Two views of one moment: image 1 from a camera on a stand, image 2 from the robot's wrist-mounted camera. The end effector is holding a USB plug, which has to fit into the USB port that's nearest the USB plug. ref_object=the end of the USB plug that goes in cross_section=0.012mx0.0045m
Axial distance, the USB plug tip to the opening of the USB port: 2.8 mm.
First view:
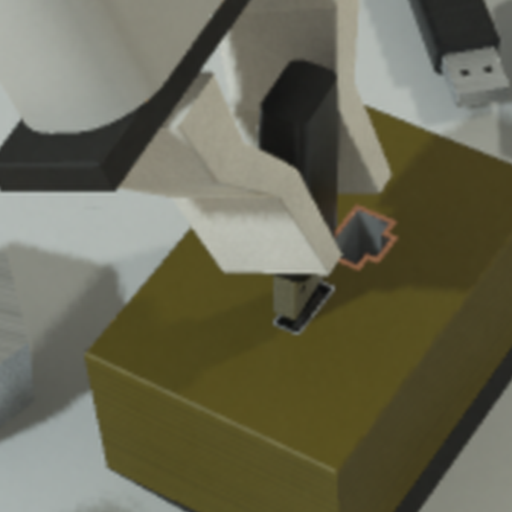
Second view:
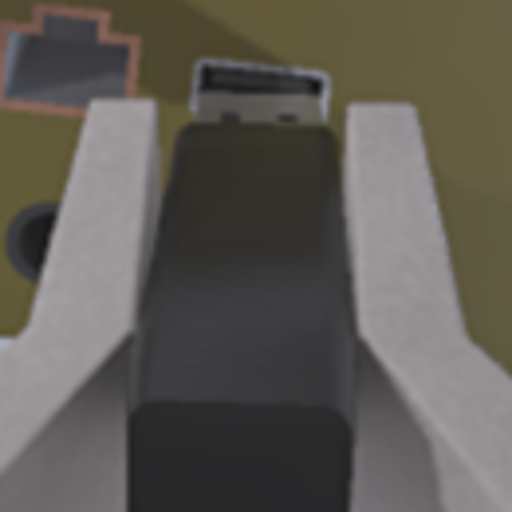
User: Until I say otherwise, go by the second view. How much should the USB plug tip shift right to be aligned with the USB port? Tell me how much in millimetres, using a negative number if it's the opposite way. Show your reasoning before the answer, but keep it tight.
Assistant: Tip at (259, 115), USB port at (260, 93)
Gap along the axis ≈ 2.8 mm
Pushed straight in, it lands at (260, 102)
Its miss has a component of 0.4 px right
Scale that way ≈ 10.08 px/mm
Offset = 0.4 / 10.08 = 0.0 mm
So: 0.0

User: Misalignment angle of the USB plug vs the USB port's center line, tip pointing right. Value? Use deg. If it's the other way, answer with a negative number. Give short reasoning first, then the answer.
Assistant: Tip at (259, 115)
50 mm back along its center line: (239, 454)
If it were straight, that would be at (248, 488)
The difference has a component of 10.3 px left
At about 16.13 px/mm, that's 10.3 / 16.13 = 0.6 mm
Its tail end leans asin(0.6 / 50) = 1° that way, so its tip points right
So: 1

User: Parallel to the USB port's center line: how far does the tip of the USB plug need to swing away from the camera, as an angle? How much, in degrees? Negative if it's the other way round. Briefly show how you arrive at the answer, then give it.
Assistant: Tip at (259, 115)
50 mm back along its center line: (239, 454)
If it were straight, that would be at (248, 488)
The difference has a component of 33.2 px towards the camera
At about 14.66 px/mm, that's 33.2 / 14.66 = 2.3 mm
Its tail end leans asin(2.3 / 50) = 3° that way, so its tip points away from the camera
So: -3
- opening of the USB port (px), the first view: (304, 305)
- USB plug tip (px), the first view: (298, 294)
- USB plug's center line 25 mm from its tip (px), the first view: (298, 201)
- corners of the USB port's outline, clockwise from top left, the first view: (310, 278), (332, 288), (297, 333), (275, 323)
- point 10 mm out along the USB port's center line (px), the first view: (301, 269)
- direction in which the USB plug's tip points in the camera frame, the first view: [0.03, 0.53, 0.85]
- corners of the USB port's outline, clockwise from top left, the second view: (200, 62), (325, 76), (319, 123), (195, 109)
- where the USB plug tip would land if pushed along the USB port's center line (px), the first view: (299, 304)
